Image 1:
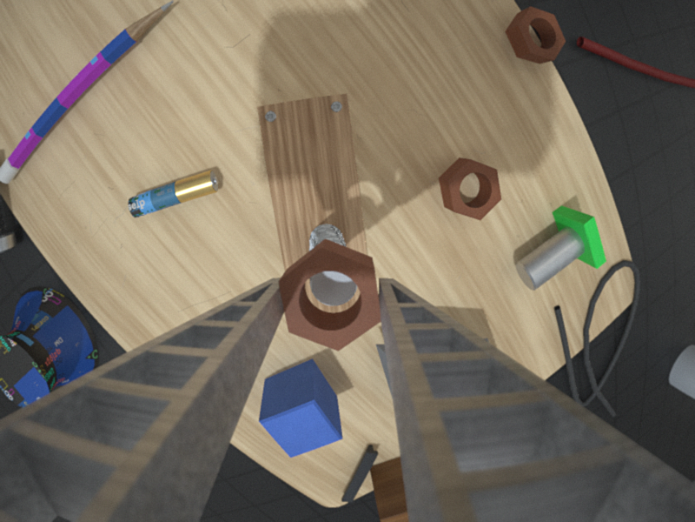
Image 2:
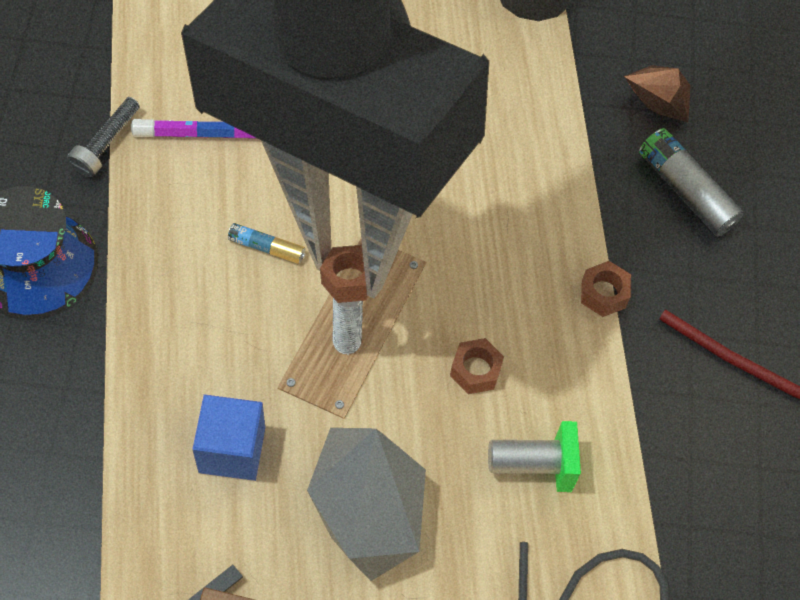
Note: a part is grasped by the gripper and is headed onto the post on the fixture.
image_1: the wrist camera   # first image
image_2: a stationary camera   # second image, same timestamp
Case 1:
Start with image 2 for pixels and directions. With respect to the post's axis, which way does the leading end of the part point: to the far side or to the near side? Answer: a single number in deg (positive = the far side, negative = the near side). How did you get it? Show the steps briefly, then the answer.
Leading end at (350, 281)
10 mm back along its center line: (349, 270)
If it were straight, that would be at (350, 272)
The difference has a component of 2.4 px to the far side
At about 1.74 px/mm, that's 2.4 / 1.74 = 1.4 mm
Its back end leans asin(1.4 / 10) = 8° that way, so its leading end points to the near side
Answer: -8
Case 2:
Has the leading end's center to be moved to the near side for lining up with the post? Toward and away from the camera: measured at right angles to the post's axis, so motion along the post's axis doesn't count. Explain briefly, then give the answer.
Image 2: leading end at (350, 281), post at (348, 294)
Image 1: leading end at (333, 286), post at (334, 285)
Let g be the gap along the axis, d the offset away from image 2's camera, and s the offset to the right in image 2
s ≈ 0.8 mm
In image 2 it looks 6.7 mm out along the axis: 0.46 g + 0.89 d = 6.7
In image 1 it looks 0.4 mm out along the axis: 0.38 g - 0.85 d - 0.36 s = 0.4
Solving: g = 8.6 mm, d = 3.1 mm
Answer: yes
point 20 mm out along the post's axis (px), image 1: (339, 312)
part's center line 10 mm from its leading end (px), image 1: (330, 297)
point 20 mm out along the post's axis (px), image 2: (348, 276)
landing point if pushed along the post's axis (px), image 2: (349, 289)
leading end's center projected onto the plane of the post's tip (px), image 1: (331, 276)
